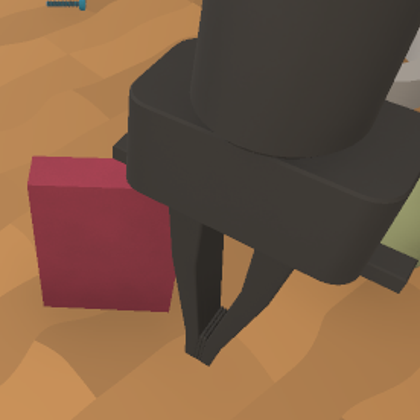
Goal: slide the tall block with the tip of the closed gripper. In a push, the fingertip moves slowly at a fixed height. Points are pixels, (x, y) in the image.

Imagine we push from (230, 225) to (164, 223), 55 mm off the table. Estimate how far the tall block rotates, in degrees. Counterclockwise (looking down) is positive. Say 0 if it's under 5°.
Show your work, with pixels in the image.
In the image, it goes mostly left.
The center of mass is at (107, 242). Projected to the push's height, it's at (108, 221).
The push's line passes through the center of mass.
Pushing left, through the center of mass, slides it with almost no turn.
Answer: 0
